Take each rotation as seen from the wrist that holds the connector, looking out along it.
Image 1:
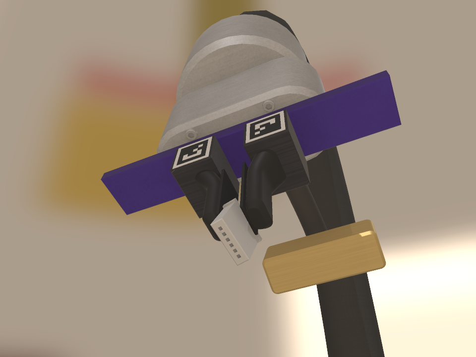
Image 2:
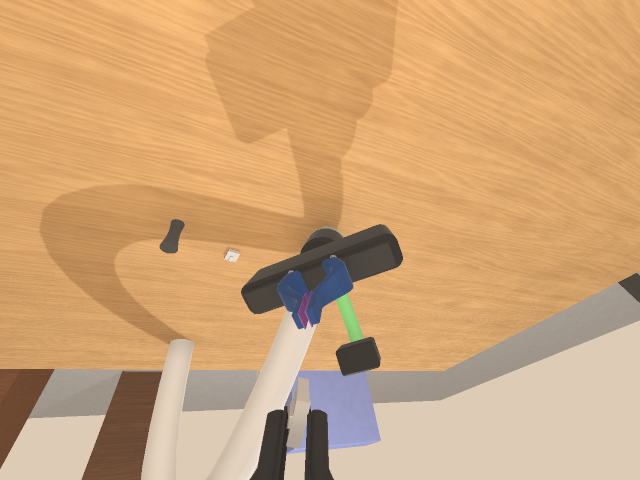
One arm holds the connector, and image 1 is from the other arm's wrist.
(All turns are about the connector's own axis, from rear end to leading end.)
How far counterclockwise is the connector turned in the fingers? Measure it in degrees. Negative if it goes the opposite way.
-13
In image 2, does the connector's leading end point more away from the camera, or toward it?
away
